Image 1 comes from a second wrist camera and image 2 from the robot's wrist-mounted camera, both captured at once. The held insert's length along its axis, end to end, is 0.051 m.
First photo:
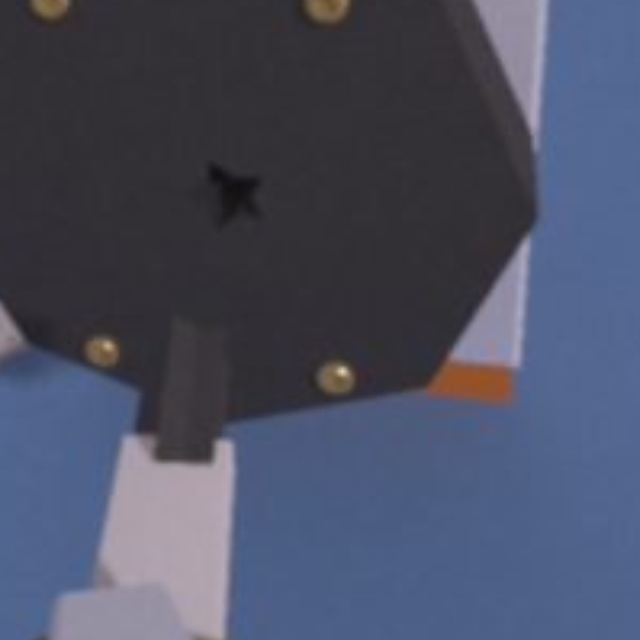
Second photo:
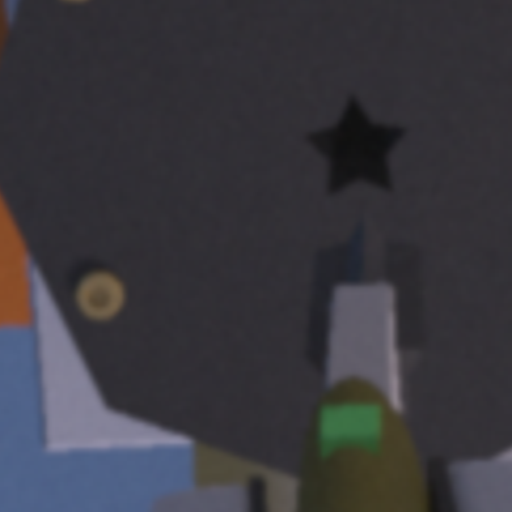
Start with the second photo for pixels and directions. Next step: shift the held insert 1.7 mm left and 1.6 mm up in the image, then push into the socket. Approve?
Not yet. Swing the held insert's rear end 6.5° up in the image, pivoting on its tip. Then make that move, and push it straight in.
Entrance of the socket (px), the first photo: (227, 196)
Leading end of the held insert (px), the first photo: (192, 345)
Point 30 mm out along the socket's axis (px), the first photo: (174, 364)
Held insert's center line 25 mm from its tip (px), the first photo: (165, 550)
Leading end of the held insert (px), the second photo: (368, 262)
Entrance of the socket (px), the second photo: (356, 149)
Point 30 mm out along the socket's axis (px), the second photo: (347, 246)
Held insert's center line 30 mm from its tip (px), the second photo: (365, 479)
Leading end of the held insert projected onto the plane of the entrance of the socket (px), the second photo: (373, 166)
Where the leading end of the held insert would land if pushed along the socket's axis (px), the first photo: (240, 187)

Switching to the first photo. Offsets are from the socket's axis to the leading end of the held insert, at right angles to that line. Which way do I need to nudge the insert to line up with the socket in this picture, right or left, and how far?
Left, 1.3 mm
